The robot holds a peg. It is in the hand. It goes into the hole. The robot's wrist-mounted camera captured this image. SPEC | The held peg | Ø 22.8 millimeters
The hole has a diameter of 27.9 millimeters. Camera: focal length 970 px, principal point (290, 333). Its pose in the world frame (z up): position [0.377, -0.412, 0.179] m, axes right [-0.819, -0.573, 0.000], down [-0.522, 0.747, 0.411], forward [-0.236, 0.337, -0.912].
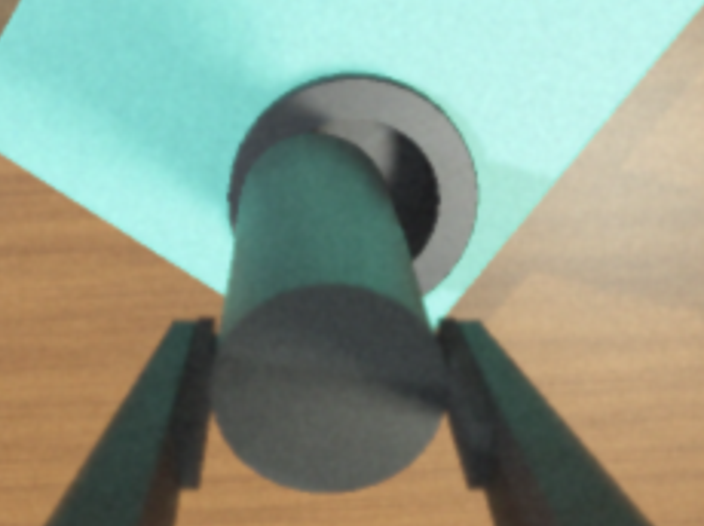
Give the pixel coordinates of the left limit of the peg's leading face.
(241, 217)
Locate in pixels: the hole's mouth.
(353, 205)
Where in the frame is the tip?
(314, 206)
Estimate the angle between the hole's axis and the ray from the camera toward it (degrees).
17.2°
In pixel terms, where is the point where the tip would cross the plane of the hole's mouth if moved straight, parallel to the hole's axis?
(313, 194)
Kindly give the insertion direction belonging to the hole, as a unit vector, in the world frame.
[0.00, 0.00, -1.00]
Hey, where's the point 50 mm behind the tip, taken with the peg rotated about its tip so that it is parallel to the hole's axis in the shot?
(325, 345)
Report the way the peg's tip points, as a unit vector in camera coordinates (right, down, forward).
[0.00, -0.41, 0.91]
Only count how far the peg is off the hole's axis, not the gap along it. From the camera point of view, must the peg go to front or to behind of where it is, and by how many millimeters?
To behind, 2.8 mm
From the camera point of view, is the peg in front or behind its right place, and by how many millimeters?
In front, 2.8 mm
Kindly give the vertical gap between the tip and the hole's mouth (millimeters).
6.9 mm
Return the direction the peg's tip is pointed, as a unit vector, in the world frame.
[0.00, 0.00, -1.00]
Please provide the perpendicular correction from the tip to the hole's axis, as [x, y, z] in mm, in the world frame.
[-6.3, -2.1, 0.0]
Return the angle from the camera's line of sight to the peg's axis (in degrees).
16.9°
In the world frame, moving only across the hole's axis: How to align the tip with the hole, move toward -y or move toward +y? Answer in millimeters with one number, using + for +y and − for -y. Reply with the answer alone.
-2.1
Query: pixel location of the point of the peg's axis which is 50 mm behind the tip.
(325, 345)
